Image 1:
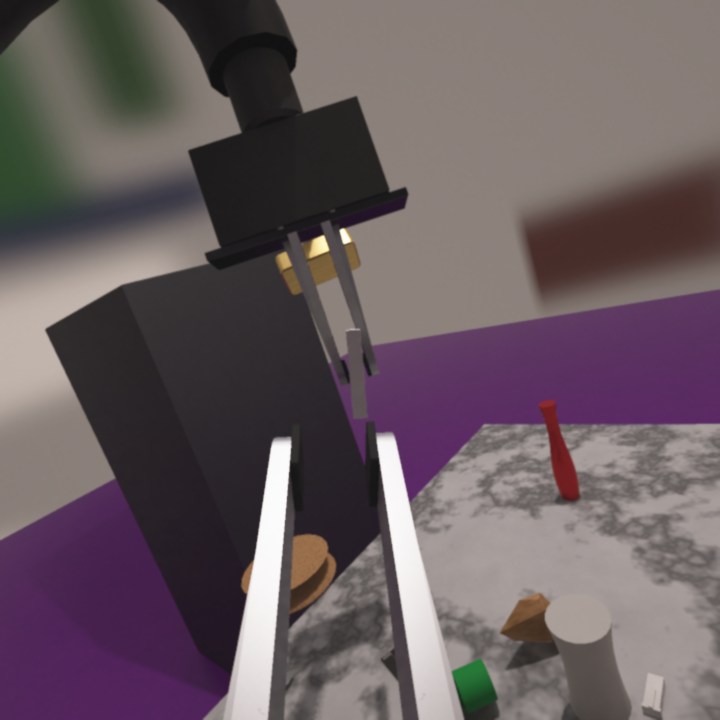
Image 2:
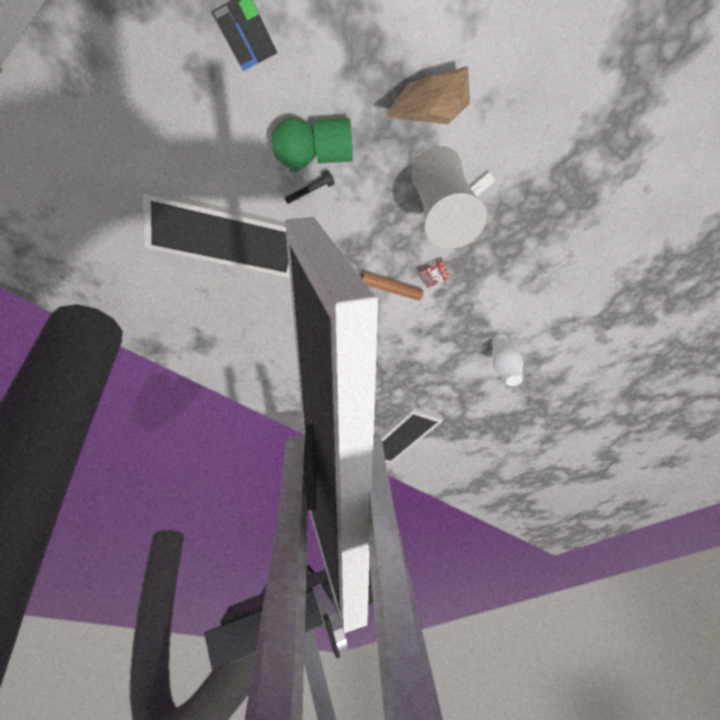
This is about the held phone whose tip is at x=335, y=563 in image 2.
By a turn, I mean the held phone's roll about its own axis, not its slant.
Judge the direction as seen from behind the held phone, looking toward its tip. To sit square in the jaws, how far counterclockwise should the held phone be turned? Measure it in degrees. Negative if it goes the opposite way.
-14
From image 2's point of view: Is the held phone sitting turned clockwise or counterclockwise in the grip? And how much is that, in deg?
Counterclockwise, 14°
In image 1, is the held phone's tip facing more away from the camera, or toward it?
Toward
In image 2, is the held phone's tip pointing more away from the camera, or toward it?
Away
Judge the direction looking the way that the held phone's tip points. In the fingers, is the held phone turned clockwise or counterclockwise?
Counterclockwise
